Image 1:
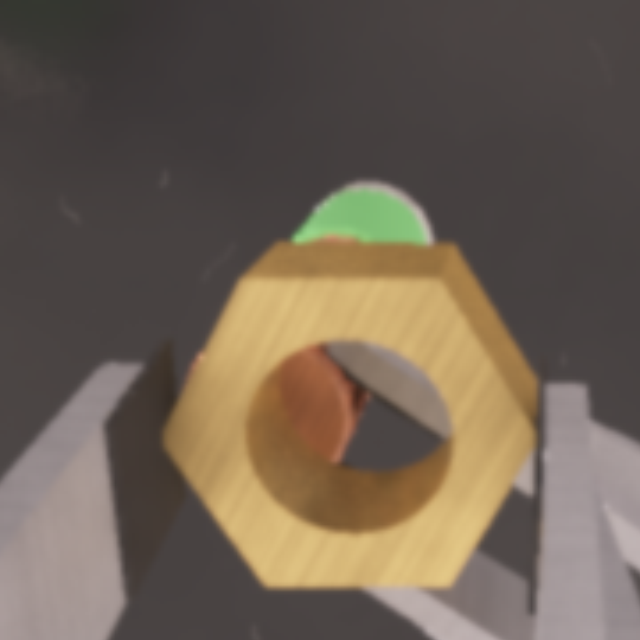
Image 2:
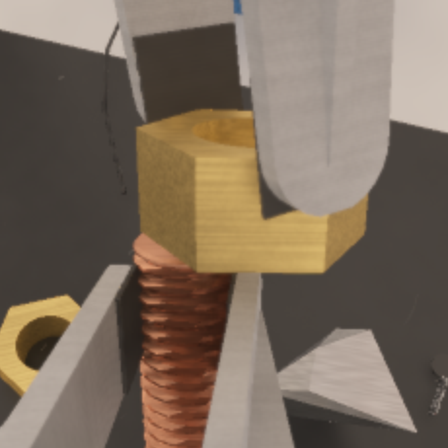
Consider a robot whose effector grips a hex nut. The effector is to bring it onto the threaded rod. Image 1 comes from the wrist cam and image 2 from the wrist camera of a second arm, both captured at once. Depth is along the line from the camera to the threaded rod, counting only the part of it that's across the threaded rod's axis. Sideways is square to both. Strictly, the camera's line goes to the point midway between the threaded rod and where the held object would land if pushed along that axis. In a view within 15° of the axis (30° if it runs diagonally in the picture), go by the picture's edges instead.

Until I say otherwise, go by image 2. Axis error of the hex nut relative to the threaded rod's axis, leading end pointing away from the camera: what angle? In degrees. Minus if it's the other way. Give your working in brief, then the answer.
Leading end at x=255, y=234
10 mm back along its center line: x=256, y=185
If it were straight, that would be at x=255, y=185
The difference has a component of 0.1 px away from the camera
At about 1.59 px/mm, that's 0.1 / 1.59 = 0.1 mm
Its tail end leans asin(0.1 / 10) = 1° that way, so its leading end points towards the camera
Answer: -1
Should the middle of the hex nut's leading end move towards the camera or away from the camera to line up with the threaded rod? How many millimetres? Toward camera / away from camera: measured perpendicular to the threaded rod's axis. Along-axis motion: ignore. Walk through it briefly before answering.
Image 2: leading end at x=255, y=234, threaded rod at x=189, y=240
Image 1: leading end at x=372, y=386, threaded rod at x=265, y=417
Let g be the gap along the axis, d the offset away from image 2's camera, and s the offset to the right in image 2
s ≈ 13.5 mm
In image 2 it looks 1.0 mm out along the axis: 0.93 g + 0.37 d - 0.02 s = 1.0
In image 1 it looks 9.8 mm across the axis (right is positive): -1.0 d - 0.04 s = 9.8
Solving: g = 5.5 mm, d = -10.3 mm
Answer: 10.3 mm away
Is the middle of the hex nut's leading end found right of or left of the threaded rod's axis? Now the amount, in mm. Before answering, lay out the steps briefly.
Leading end at x=255, y=234, threaded rod at x=189, y=240
Gap along the axis ≈ 5.4 mm
Pushed straight on, it lands at x=254, y=259
Its miss has a component of 65.4 px right
Scale that way ≈ 4.86 px/mm
Offset = 65.4 / 4.86 = 13.5 mm
Answer: 13.5 mm right
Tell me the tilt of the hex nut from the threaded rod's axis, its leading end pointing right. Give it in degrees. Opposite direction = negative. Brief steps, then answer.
Leading end at x=255, y=234
10 mm back along its center line: x=256, y=185
If it were straight, that would be at x=255, y=185
The difference has a component of 0.7 px right
At about 5.2 px/mm, that's 0.7 / 5.2 = 0.1 mm
Its tail end leans asin(0.1 / 10) = 1° that way, so its leading end points left
Answer: -1
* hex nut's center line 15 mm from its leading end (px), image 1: x=356, y=424
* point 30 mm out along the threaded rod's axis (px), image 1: x=211, y=506
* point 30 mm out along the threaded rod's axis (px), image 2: x=184, y=96
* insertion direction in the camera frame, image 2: [-0.05, 0.90, 0.43]
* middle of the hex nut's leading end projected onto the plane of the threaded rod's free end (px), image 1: x=377, y=373
